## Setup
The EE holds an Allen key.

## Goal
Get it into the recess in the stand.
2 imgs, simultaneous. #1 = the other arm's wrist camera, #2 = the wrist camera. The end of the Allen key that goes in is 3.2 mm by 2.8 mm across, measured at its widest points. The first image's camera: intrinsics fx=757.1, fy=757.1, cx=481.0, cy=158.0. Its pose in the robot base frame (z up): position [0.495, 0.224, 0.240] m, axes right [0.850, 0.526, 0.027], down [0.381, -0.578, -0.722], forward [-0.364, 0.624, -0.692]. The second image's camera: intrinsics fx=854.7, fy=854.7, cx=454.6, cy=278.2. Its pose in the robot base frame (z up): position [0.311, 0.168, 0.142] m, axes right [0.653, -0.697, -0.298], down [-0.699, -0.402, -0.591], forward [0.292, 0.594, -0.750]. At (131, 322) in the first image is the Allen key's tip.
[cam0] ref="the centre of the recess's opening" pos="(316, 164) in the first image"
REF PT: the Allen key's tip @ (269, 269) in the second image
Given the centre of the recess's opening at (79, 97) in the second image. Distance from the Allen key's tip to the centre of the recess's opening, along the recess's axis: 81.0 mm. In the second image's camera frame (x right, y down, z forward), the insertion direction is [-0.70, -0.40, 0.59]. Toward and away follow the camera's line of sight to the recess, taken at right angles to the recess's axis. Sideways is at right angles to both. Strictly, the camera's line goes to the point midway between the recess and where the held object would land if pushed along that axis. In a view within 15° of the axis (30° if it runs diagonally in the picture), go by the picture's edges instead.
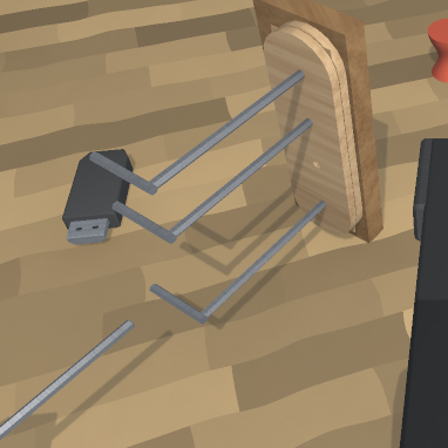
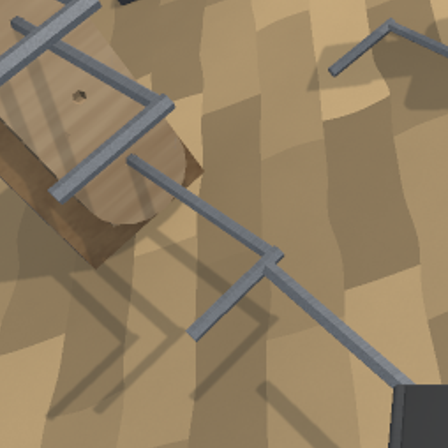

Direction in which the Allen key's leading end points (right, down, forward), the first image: [0.58, -0.58, 0.56]
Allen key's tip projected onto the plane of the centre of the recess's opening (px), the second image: (75, 133)
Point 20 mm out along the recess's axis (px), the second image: (119, 122)
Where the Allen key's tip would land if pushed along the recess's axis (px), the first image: (305, 170)
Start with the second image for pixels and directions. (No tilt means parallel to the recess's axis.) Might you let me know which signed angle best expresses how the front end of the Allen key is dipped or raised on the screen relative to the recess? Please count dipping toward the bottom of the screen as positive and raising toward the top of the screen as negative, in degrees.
-4°
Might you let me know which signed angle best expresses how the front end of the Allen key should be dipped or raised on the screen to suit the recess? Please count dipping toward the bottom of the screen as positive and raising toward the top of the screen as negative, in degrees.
+4°
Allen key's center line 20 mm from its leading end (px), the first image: (74, 370)
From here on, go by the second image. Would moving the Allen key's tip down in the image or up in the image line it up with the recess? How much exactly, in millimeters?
8.2 mm up
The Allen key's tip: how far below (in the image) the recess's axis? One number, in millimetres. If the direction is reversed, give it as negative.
8.2
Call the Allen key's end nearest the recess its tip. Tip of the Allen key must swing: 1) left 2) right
1
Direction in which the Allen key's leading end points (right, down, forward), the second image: [-0.66, -0.48, 0.58]
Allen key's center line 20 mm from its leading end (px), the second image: (333, 325)
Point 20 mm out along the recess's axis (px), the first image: (279, 197)
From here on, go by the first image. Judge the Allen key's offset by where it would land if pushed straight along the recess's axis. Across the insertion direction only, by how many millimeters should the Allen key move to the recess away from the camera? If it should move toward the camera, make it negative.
-8.7 mm
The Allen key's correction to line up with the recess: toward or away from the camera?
Toward
